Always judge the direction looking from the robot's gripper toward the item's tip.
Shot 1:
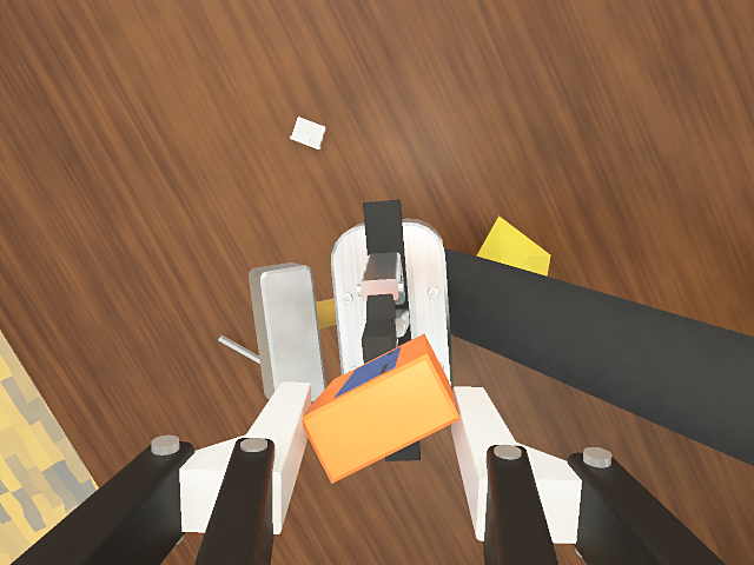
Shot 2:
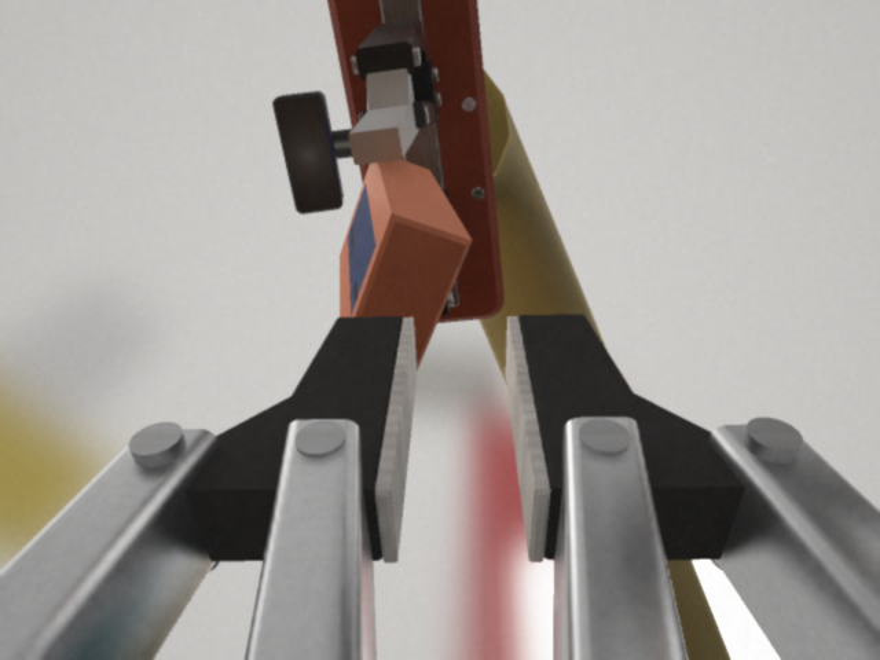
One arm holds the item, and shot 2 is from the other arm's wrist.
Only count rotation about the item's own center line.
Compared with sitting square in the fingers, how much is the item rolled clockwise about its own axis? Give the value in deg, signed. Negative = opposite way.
-29
